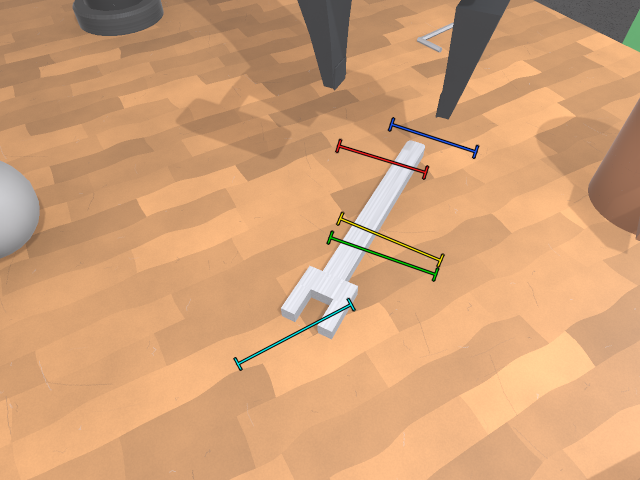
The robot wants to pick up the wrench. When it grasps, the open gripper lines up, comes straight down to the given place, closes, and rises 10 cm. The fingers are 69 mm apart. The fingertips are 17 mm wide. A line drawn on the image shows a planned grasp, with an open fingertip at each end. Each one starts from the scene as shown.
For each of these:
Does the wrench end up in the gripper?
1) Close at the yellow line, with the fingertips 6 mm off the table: Yes
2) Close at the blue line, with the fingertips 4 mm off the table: No
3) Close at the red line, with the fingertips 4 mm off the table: Yes
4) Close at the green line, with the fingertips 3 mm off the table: Yes
